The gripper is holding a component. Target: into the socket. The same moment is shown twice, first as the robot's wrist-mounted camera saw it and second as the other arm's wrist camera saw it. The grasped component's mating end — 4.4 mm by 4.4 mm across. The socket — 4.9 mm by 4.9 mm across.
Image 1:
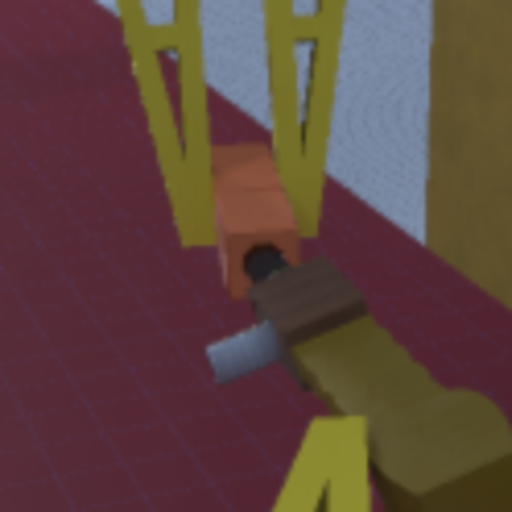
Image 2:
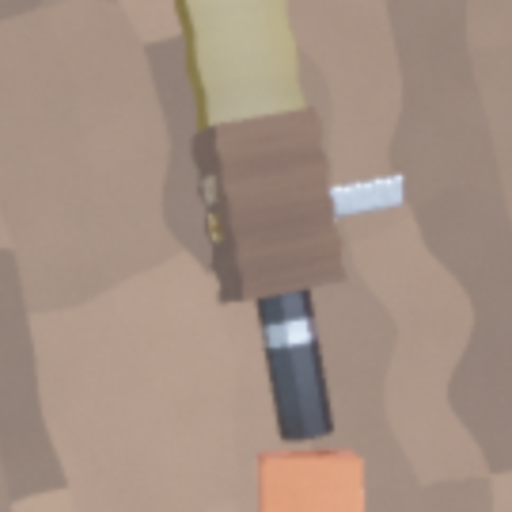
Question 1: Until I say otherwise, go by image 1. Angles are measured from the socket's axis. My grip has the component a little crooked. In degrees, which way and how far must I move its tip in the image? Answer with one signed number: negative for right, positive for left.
-10°
